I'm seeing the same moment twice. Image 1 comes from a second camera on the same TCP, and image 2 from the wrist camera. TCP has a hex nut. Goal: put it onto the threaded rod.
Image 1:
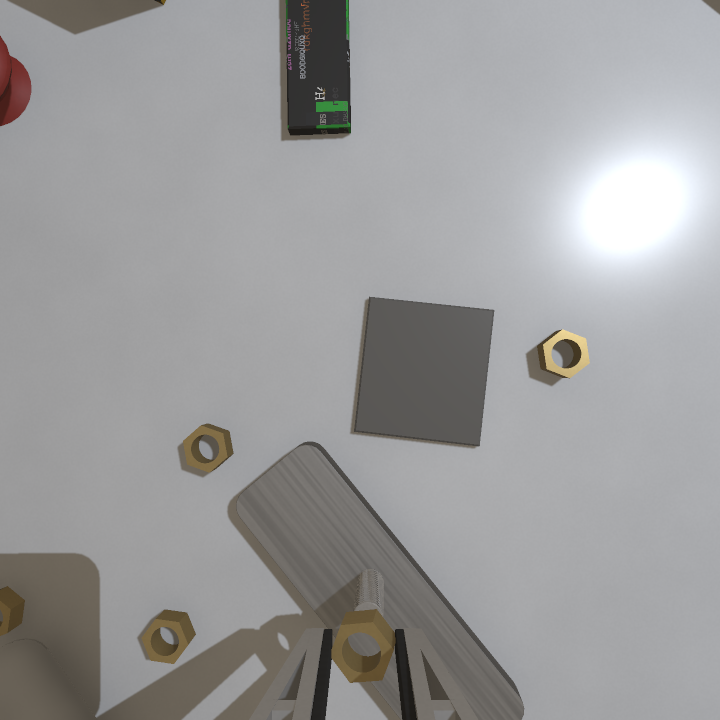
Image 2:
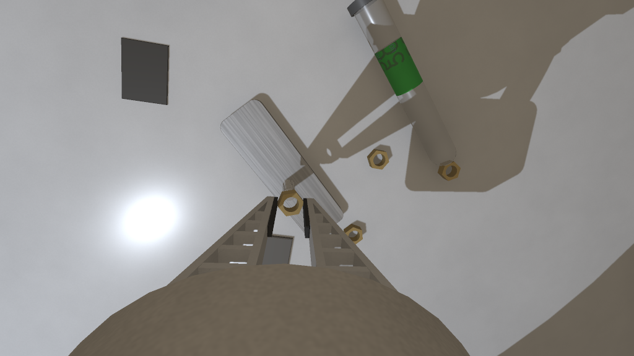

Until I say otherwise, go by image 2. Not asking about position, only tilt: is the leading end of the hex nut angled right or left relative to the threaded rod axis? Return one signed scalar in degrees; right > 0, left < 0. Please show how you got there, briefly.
Leading end at [289, 200]
10 mm back along its center line: [292, 206]
If it were straight, that would be at [290, 206]
The difference has a component of 2.0 px right
At about 1.83 px/mm, that's 2.0 / 1.83 = 1.1 mm
Its back end leans asin(1.1 / 10) = 6° that way, so its leading end points left
Answer: -6
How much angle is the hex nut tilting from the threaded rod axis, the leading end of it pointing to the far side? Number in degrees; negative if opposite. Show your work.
Leading end at [289, 200]
10 mm back along its center line: [292, 206]
If it were straight, that would be at [290, 206]
The difference has a component of 0.2 px to the far side
At about 1.71 px/mm, that's 0.2 / 1.71 = 0.1 mm
Its back end leans asin(0.1 / 10) = 1° that way, so its leading end points to the near side
Answer: -1
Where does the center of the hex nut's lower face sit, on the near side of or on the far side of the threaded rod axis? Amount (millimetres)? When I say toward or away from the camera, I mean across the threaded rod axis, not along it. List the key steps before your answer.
Image 2: leading end at [289, 200], threaded rod at [289, 194]
Image 1: leading end at [366, 637], threaded rod at [367, 617]
Let g be the gap along the axis, d the offset away from image 2's camera, and s the offset to the right in image 2
s ≈ 0.0 mm
In image 2 it looks 3.4 mm out along the axis: 0.31 g + 0.95 d = 3.4
In image 1 it looks 4.3 mm out along the axis: 0.42 g - 0.89 d + 0.18 s = 4.3
Solving: g = 10.5 mm, d = 0.1 mm
Answer: Far side, 0.1 mm
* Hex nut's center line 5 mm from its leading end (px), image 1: [362, 648]
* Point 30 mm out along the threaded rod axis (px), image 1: [361, 687]
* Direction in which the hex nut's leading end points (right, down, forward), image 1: [0.16, 0.02, 0.99]
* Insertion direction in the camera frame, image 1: [0.05, 0.02, 1.00]
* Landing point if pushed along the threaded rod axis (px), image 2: [289, 195]
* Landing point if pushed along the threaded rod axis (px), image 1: [367, 616]
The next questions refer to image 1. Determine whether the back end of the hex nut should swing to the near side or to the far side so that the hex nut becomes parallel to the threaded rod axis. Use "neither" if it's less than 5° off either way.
neither
